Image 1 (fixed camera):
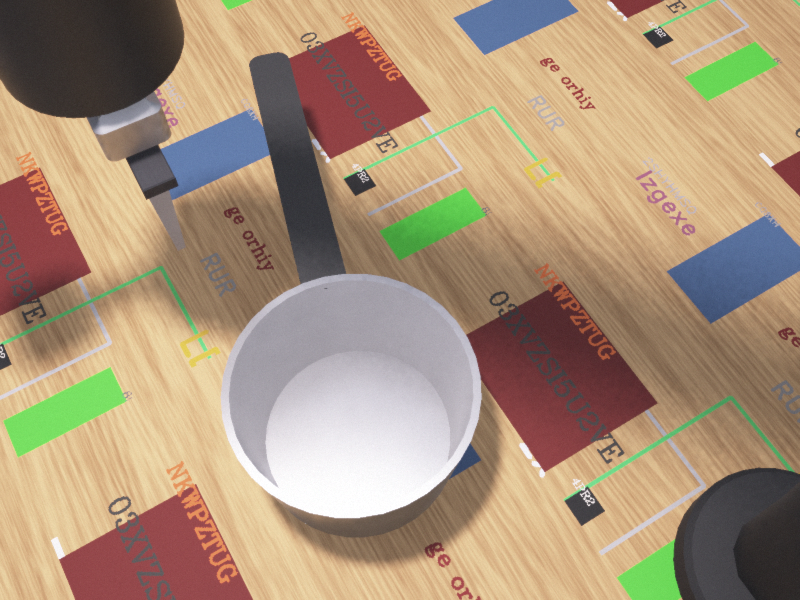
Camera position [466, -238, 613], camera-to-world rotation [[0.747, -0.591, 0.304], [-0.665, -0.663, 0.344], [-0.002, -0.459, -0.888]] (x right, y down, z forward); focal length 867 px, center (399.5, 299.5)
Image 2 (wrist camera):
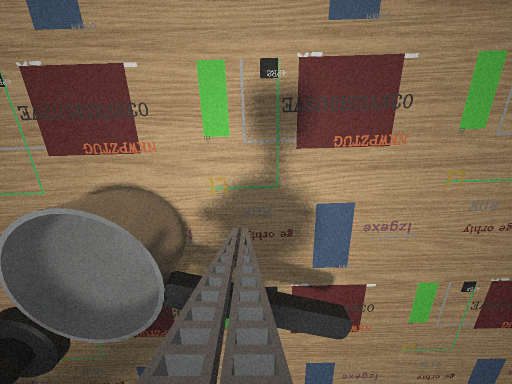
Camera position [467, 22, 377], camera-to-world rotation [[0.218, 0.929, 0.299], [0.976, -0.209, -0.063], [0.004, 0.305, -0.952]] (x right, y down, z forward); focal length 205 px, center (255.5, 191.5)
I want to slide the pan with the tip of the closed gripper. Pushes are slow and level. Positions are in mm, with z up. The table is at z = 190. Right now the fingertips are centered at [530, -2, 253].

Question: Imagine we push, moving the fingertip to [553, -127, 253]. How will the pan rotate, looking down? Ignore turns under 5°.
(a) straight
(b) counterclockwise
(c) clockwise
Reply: a
